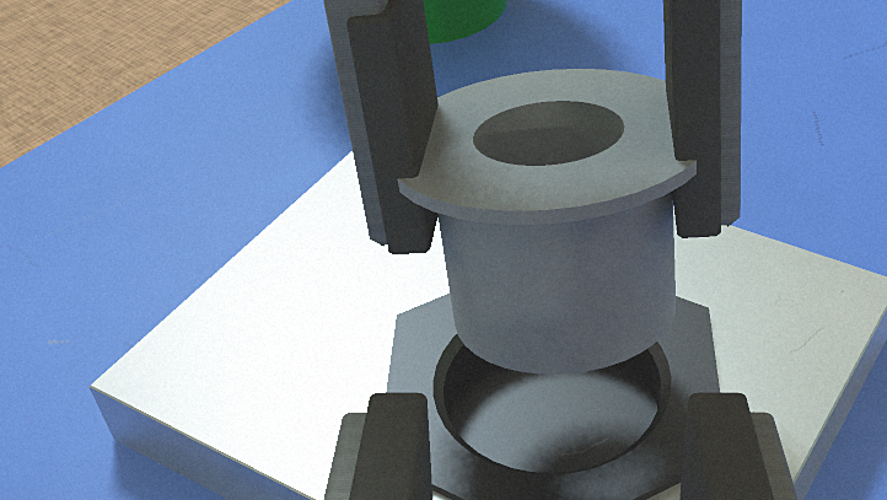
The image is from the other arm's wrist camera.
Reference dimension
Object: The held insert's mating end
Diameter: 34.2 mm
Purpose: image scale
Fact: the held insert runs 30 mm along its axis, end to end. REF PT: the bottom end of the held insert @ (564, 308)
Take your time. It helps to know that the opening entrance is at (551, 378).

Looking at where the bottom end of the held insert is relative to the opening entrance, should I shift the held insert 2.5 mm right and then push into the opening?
Not yet. That move goes the wrong way. Tilt the held insert's upper end 3° right and 12° to the near side, pivoting on its lower end. Move the held insert 2.5 mm left. Then guide it straight in.
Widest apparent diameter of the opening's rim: 218 px
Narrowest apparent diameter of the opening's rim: 163 px
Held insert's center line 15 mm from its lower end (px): (556, 223)
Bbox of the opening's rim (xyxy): [442, 302, 661, 465]
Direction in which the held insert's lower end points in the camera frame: [0.09, 0.83, 0.54]
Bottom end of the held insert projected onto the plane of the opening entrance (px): (567, 376)
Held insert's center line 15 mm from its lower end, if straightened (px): (561, 234)
